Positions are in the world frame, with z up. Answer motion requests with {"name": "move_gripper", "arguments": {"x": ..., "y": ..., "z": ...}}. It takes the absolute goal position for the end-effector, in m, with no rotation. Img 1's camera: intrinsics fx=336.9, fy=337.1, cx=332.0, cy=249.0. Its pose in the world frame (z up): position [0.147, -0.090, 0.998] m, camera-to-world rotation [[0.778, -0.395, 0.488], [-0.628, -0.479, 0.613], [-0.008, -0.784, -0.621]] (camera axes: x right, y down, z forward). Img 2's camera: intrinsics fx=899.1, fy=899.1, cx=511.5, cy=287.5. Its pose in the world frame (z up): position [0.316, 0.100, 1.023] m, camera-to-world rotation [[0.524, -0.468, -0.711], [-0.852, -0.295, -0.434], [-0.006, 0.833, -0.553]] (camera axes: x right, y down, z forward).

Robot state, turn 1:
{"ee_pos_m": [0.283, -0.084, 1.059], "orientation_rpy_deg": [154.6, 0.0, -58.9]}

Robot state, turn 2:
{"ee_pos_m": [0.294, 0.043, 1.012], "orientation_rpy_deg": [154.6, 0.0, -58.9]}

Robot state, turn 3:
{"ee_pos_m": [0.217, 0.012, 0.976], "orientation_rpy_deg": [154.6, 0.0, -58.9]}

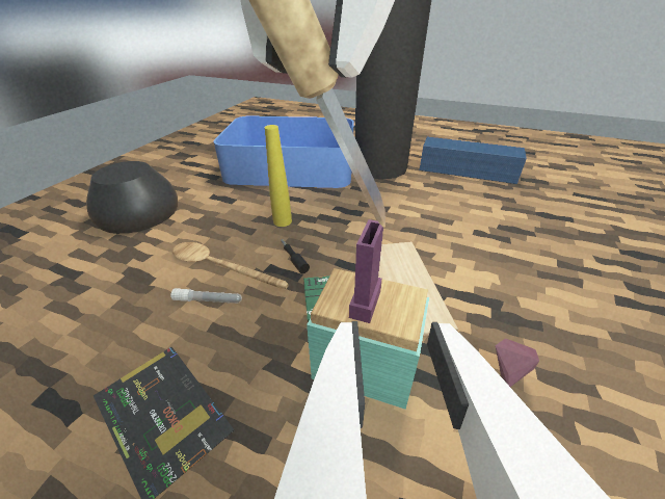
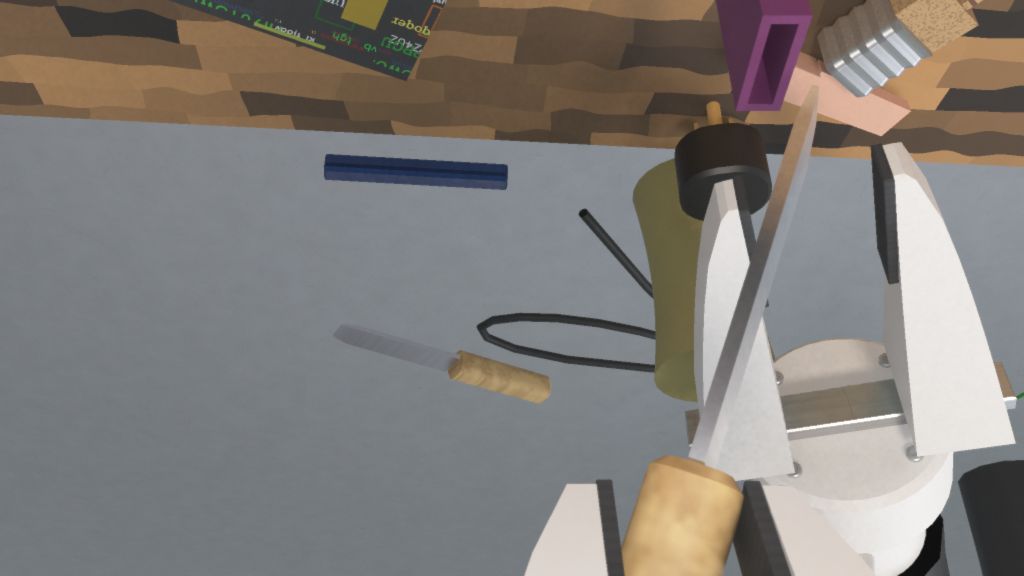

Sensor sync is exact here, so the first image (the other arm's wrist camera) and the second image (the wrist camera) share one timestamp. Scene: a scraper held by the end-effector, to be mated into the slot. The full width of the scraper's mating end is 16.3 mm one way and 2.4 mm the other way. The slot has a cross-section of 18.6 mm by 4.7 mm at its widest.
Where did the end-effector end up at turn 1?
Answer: [0.283, -0.084, 1.059]

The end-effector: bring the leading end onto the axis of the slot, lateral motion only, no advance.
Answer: {"name": "move_gripper", "arguments": {"x": 0.214, "y": 0.017, "z": 0.976}}
